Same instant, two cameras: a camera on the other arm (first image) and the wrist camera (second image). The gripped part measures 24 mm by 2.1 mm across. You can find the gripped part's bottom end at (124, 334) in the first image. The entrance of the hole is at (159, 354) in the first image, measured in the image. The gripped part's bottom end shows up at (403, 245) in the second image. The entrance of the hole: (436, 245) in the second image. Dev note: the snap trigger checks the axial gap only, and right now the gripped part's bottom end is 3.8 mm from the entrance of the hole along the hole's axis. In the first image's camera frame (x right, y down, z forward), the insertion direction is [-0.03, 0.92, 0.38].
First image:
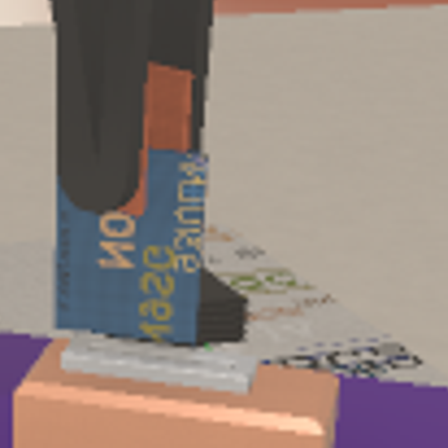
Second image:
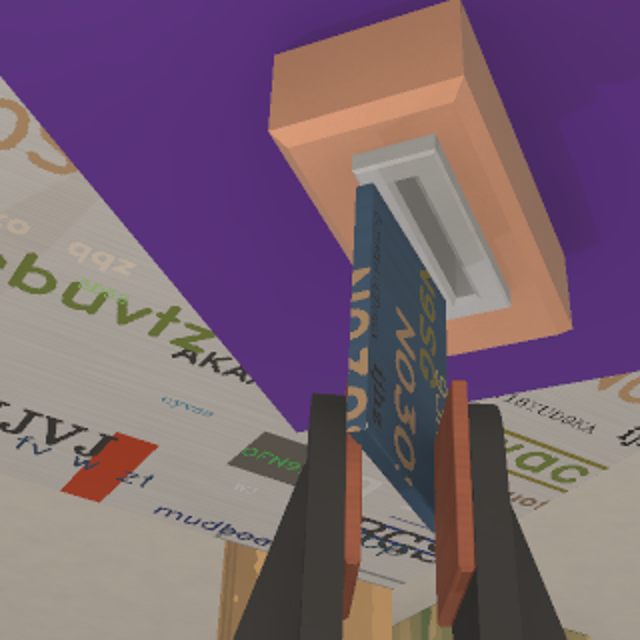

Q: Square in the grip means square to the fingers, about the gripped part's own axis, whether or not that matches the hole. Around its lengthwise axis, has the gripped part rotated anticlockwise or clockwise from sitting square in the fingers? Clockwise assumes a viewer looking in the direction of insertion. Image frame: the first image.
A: anticlockwise

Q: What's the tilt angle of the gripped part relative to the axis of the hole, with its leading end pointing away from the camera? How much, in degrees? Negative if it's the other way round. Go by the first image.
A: 1

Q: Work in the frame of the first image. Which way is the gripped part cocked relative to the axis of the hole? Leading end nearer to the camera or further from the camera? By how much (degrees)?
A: 1° further

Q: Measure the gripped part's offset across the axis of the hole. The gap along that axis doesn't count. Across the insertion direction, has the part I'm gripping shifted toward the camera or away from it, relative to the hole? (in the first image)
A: It has shifted toward the camera.

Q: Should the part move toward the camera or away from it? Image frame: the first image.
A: away

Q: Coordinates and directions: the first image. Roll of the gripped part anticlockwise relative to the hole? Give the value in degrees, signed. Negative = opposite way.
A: 2

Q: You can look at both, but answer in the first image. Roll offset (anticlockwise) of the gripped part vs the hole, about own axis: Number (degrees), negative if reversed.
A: 2

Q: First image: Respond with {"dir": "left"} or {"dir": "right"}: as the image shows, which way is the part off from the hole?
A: {"dir": "left"}

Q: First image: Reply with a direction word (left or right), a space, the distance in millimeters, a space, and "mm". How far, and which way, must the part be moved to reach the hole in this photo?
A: right 6 mm

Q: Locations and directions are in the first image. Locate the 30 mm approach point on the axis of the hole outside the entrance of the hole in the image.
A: (169, 181)

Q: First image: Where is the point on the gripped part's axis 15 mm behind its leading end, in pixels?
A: (128, 249)

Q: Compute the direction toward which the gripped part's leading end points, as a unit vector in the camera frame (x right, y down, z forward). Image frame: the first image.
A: [-0.03, 0.92, 0.39]

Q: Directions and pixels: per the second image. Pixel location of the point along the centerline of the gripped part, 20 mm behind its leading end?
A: (402, 387)

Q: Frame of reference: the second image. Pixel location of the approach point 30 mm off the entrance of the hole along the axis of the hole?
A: (444, 457)

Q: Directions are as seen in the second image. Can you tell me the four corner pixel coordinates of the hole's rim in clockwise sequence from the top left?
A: (394, 185), (414, 180), (475, 298), (456, 302)

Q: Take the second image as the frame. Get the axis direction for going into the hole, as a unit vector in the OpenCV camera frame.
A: [0.06, -0.81, 0.59]

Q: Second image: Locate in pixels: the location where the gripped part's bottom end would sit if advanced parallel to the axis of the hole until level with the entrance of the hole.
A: (403, 221)

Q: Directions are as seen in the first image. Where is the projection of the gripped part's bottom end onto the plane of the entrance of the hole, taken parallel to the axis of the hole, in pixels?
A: (123, 355)

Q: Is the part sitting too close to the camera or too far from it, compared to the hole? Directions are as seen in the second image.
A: Too close
